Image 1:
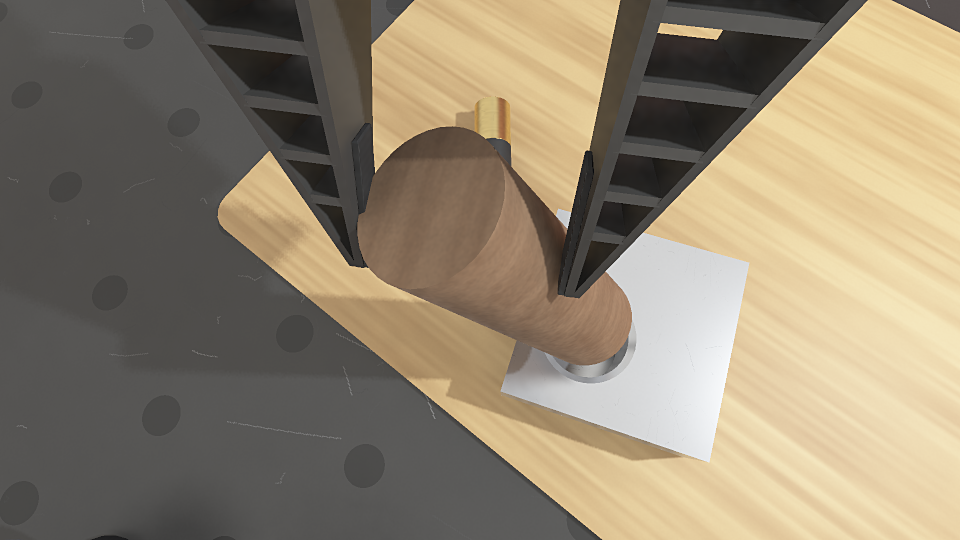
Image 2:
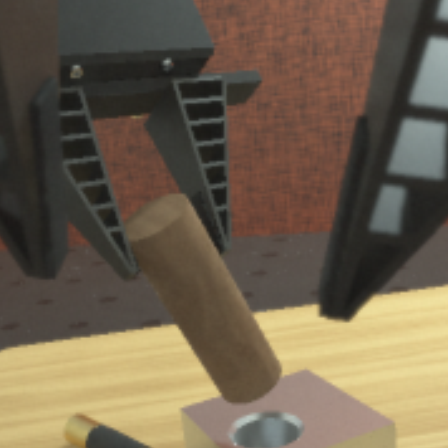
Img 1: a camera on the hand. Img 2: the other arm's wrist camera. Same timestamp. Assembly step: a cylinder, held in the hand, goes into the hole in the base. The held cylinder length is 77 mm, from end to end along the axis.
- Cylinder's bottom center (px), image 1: (584, 318)
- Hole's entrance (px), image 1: (588, 335)
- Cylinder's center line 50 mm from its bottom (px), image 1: (505, 261)
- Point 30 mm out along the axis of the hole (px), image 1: (605, 316)
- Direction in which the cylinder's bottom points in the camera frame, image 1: [0.47, 0.29, 0.83]
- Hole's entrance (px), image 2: (266, 429)
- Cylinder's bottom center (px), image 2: (250, 378)
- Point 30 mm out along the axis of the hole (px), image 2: (258, 358)
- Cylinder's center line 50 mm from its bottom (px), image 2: (190, 278)
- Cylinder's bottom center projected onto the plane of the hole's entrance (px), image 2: (256, 433)
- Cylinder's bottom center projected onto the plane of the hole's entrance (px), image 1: (573, 332)

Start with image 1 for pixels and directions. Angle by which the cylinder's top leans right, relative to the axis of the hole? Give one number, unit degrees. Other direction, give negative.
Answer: -25

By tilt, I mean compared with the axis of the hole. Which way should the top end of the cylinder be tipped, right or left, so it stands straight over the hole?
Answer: It should be tipped right.

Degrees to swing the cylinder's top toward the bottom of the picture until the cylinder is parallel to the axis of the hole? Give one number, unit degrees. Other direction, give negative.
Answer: 2

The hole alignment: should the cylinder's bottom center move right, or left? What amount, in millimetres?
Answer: Right, 4.5 mm

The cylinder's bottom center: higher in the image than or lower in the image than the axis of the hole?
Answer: Higher
